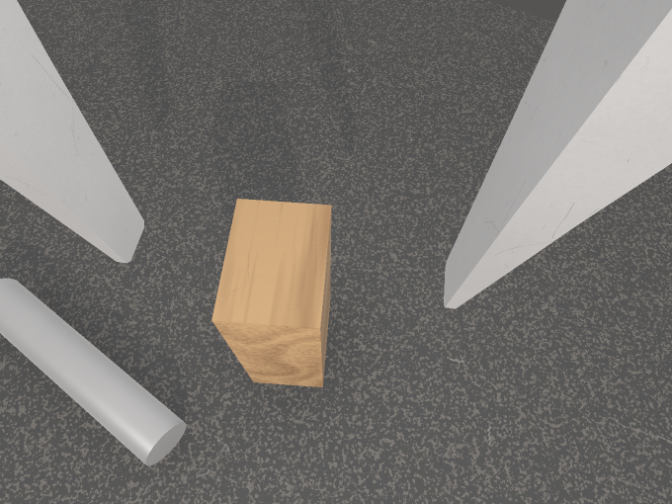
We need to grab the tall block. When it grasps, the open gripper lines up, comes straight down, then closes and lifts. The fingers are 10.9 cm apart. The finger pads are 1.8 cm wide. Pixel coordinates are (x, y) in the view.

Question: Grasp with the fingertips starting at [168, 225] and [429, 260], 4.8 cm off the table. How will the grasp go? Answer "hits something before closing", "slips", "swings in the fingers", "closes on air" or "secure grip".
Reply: secure grip
